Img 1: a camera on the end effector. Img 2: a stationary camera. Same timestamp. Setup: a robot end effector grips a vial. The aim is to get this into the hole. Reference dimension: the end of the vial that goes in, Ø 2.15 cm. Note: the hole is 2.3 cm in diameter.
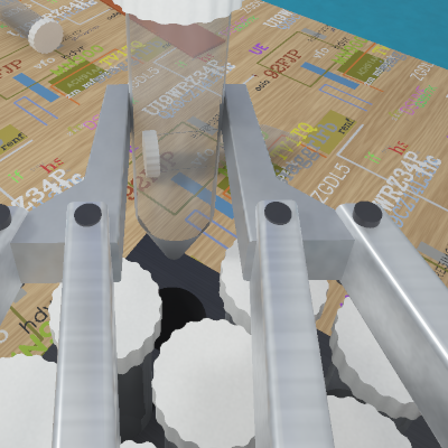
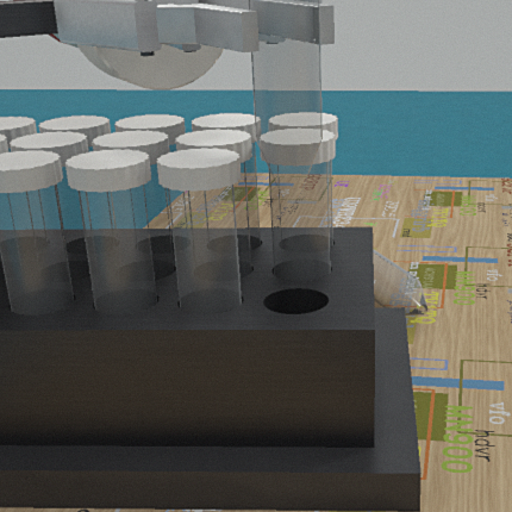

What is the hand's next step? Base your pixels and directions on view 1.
It's lined up and straight, so push it straight in.
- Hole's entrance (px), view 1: (172, 318)
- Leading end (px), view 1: (173, 251)
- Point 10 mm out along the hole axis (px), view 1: (172, 301)
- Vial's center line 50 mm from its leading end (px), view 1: (176, 121)
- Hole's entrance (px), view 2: (296, 300)
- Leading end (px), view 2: (291, 197)
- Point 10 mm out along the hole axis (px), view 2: (295, 274)
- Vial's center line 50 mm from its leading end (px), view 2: (285, 39)
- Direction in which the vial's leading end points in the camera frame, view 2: [0.02, 0.91, 0.42]
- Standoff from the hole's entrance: 37 mm
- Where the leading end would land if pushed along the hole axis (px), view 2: (295, 300)
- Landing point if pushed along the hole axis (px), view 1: (172, 319)
